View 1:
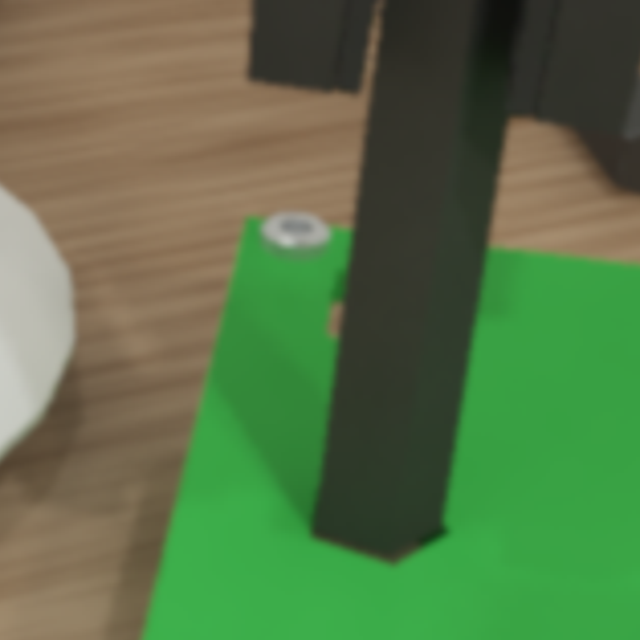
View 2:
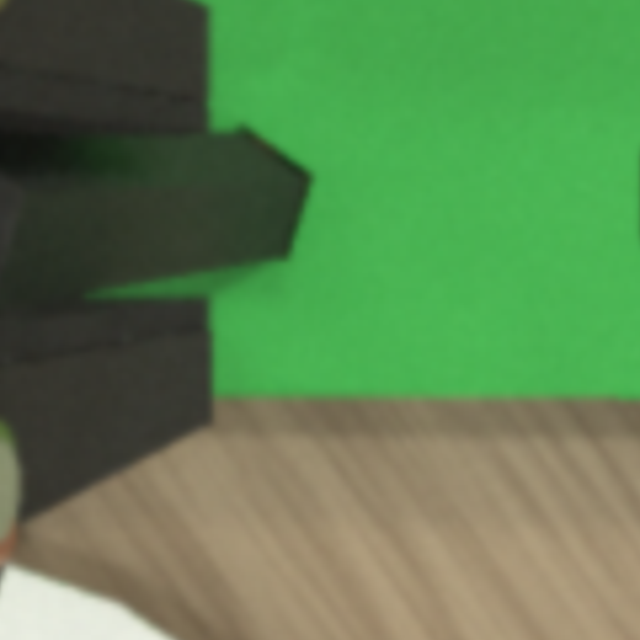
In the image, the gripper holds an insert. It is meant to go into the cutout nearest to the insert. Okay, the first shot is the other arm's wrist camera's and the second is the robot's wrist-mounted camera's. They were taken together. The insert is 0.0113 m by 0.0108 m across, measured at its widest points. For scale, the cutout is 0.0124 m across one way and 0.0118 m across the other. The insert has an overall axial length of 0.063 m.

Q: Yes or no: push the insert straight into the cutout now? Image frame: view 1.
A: Yes. It's lined up and straight, so push it straight in.
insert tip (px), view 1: (372, 519)
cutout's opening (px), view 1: (374, 521)
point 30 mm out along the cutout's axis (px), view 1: (420, 206)
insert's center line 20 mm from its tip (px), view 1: (402, 313)
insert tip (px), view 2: (241, 201)
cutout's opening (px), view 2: (243, 199)
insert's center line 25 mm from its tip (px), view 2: (147, 209)
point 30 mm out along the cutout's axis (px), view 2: (128, 207)
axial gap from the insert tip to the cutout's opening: 0.2 mm
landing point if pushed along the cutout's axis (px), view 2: (242, 201)
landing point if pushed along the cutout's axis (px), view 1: (372, 520)
